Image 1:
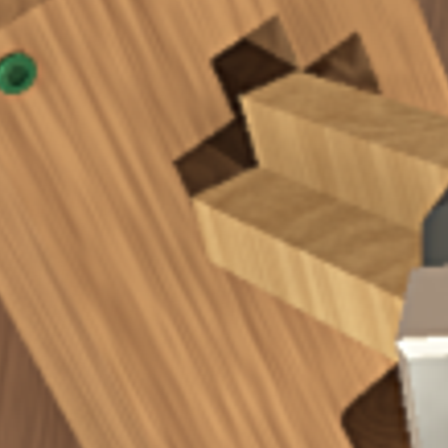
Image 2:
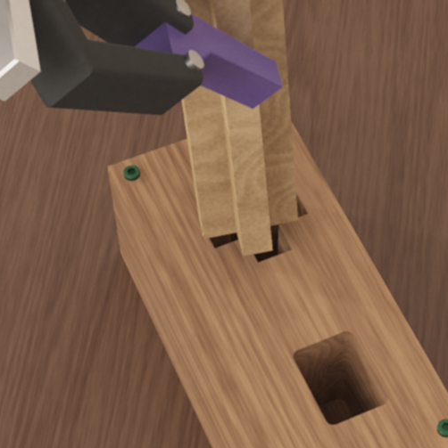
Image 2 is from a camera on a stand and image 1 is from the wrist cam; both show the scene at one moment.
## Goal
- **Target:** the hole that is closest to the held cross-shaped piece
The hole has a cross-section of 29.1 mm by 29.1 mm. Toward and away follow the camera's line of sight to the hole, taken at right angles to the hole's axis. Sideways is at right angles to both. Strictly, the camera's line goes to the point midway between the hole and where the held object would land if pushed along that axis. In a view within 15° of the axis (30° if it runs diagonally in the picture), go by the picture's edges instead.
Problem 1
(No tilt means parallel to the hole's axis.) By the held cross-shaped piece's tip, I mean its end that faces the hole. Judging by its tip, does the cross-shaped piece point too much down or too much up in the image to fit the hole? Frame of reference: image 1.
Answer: down
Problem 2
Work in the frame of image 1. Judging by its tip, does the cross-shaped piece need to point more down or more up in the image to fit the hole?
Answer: up
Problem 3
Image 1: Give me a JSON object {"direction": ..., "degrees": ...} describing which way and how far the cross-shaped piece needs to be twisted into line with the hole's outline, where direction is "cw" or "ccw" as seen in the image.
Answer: {"direction": "ccw", "degrees": 12}
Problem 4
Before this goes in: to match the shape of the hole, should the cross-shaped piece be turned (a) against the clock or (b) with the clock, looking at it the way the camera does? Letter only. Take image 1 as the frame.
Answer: a
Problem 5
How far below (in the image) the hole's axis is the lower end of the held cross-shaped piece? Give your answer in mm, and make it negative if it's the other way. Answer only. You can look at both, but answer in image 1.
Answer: 5
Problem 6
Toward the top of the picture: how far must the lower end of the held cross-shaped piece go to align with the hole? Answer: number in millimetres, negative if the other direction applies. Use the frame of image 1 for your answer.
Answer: 5
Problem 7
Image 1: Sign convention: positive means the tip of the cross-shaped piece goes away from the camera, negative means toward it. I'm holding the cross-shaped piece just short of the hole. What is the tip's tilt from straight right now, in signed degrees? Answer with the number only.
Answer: 10
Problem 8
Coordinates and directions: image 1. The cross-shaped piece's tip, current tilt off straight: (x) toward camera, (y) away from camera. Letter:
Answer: y
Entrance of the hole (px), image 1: (282, 125)
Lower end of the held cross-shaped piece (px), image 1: (296, 182)
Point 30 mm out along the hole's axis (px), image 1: (415, 208)
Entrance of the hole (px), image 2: (254, 216)
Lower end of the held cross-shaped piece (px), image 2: (248, 219)
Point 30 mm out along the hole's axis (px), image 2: (254, 154)
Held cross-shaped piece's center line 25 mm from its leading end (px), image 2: (241, 154)
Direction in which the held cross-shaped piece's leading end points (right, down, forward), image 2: [0.04, 0.67, 0.74]
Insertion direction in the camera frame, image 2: [-0.04, 0.53, 0.85]
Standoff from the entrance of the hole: 6 mm
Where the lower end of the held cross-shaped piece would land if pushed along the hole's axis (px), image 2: (248, 231)
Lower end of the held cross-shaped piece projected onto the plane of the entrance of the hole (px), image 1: (270, 165)
